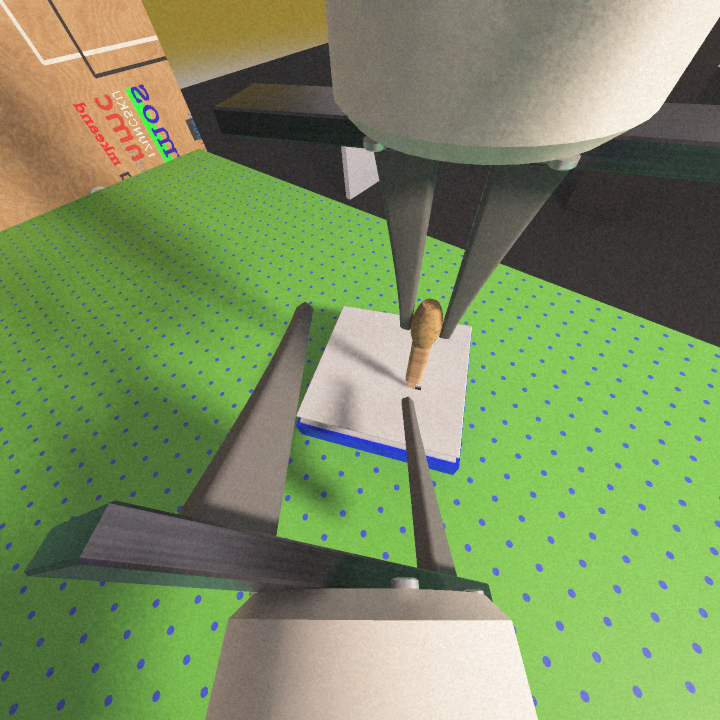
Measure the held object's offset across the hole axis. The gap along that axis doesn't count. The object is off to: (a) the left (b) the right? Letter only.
a
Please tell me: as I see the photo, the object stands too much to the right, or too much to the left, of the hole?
Too much to the left
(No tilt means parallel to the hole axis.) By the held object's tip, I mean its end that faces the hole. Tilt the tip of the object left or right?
Right
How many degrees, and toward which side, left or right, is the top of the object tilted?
1.8 degrees, right
